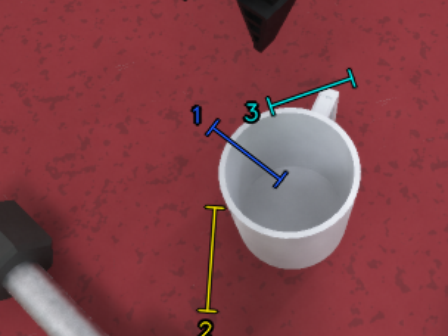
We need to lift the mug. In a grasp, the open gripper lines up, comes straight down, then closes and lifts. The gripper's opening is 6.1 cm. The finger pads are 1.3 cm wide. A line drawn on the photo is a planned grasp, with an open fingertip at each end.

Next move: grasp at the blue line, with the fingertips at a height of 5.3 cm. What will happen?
It's held firmly, and lifts cleanly.
